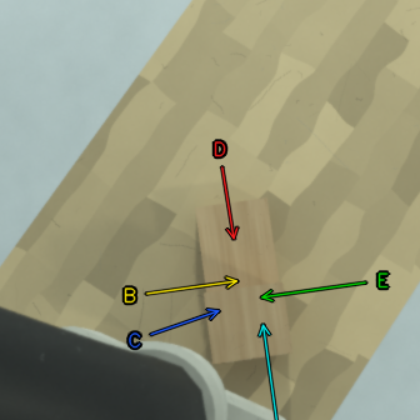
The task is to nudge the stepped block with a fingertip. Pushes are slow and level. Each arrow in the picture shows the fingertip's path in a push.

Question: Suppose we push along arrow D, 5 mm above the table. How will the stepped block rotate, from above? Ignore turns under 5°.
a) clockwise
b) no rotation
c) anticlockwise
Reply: b
